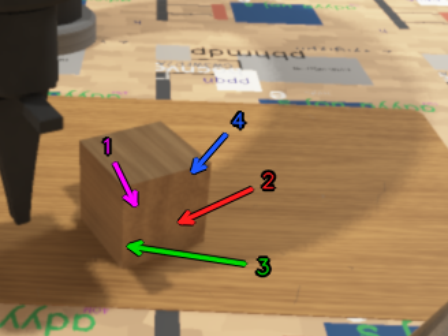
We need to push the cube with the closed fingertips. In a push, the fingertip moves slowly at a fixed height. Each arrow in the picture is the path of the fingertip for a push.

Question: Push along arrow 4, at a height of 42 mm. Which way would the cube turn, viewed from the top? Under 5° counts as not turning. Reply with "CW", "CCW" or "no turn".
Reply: CW
